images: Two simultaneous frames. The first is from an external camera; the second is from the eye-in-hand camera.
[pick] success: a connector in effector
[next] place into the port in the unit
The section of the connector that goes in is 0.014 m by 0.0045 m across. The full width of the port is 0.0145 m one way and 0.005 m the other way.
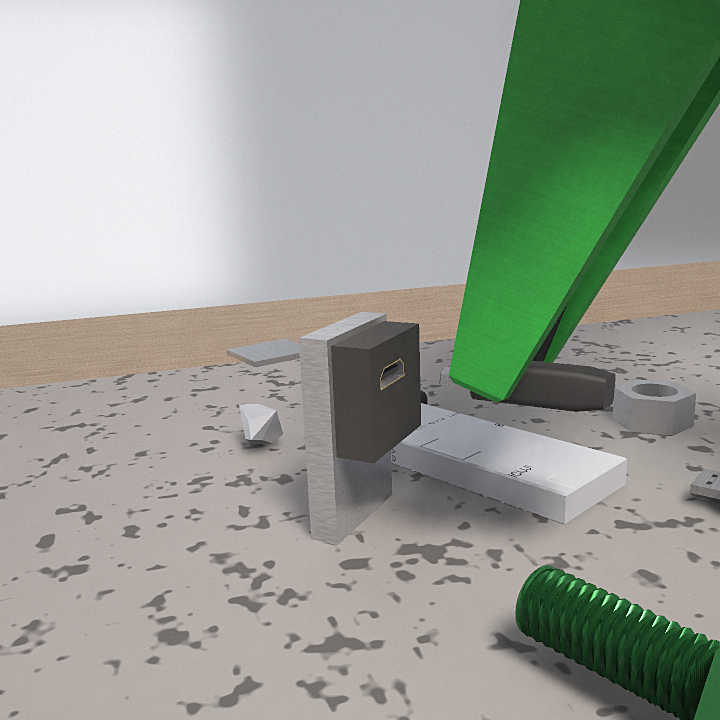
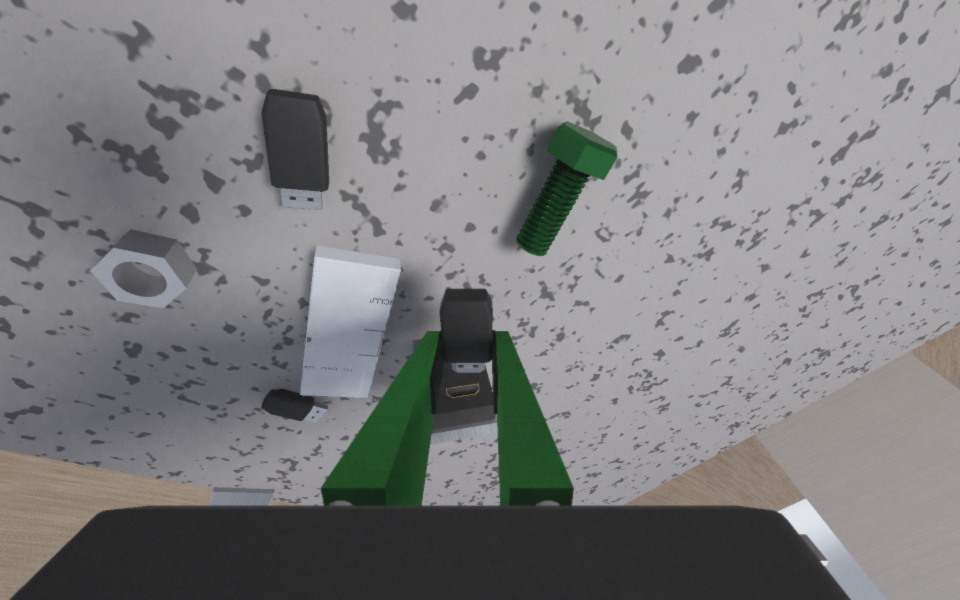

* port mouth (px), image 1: (392, 373)
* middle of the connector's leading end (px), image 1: (449, 373)
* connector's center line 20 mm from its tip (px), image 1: (524, 381)
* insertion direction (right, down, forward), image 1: [-0.88, -0.09, 0.46]
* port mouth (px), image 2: (463, 391)
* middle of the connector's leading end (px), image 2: (468, 368)
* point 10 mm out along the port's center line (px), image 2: (462, 377)
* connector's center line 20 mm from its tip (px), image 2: (467, 335)
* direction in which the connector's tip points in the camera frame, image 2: [0.00, 0.77, 0.64]
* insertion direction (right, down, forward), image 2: [-0.02, 0.76, 0.64]
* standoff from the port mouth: 0.0176 m
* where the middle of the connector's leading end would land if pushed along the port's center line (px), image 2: (468, 394)
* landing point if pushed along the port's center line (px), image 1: (388, 367)
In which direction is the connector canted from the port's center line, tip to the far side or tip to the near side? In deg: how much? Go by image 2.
1 degree to the near side
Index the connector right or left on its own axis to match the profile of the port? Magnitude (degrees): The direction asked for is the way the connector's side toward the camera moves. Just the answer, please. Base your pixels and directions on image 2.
12 degrees right
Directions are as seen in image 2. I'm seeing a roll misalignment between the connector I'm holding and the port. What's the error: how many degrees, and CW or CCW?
12° CW
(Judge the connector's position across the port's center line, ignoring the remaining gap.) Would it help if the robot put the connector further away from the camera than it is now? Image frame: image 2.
Yes
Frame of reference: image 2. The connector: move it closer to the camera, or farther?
Farther
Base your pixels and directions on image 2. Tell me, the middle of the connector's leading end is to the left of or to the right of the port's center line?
right
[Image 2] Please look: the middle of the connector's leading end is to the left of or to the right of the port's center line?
right
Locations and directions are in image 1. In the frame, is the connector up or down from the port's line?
It's up from the line in the frame.
